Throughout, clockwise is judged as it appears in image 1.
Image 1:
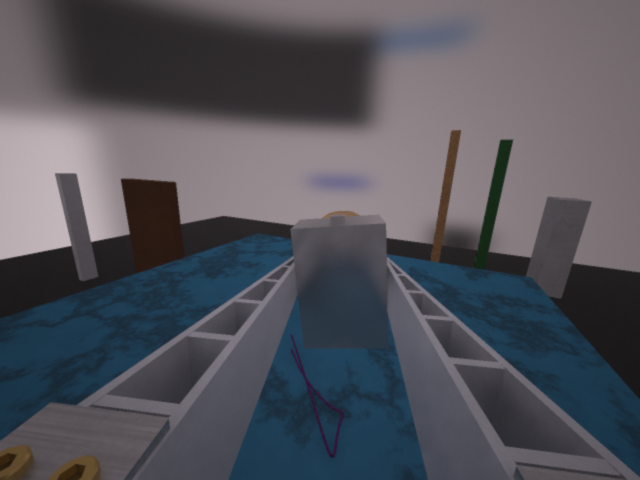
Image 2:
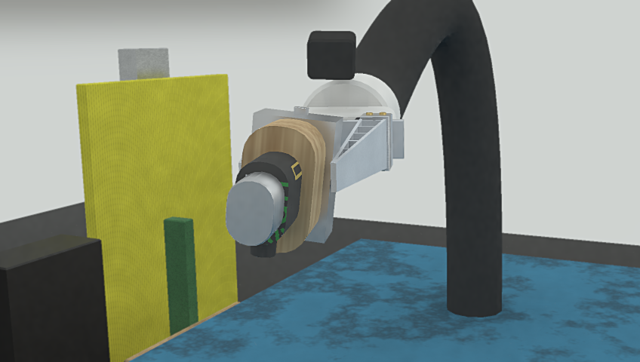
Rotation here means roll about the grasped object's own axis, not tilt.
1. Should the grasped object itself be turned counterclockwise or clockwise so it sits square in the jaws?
clockwise

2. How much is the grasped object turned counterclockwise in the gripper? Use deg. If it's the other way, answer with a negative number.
7
